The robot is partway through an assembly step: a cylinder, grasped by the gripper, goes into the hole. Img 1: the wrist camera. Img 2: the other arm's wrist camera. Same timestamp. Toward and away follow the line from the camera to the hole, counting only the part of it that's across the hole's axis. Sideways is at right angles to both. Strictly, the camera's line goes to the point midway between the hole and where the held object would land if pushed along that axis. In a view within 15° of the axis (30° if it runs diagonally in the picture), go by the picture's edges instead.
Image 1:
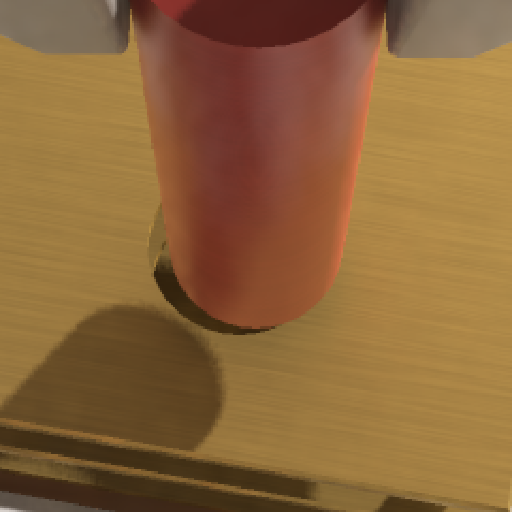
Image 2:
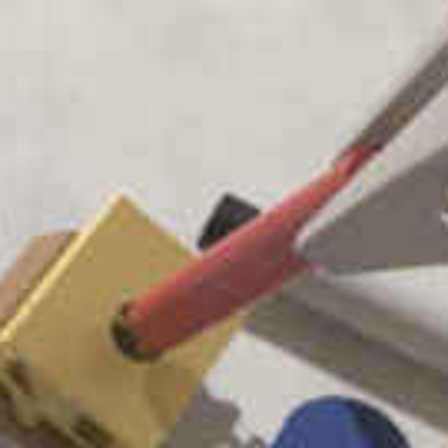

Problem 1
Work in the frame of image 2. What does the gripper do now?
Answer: Tilt the cylinder's tail end 3 degrees toward the top of the picture, pivoting on its tip. Shift the cylinder 2 mm to the near side. Then push it straight in.
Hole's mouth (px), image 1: x=238, y=246
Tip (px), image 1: x=256, y=242
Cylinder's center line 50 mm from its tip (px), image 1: x=257, y=91
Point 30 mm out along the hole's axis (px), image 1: x=245, y=153
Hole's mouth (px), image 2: x=141, y=332
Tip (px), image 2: x=158, y=321
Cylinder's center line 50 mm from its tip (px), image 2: x=271, y=253
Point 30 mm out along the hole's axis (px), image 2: x=198, y=289
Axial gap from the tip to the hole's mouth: 6 mm
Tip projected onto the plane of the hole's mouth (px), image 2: x=147, y=329
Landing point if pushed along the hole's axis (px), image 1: x=254, y=258
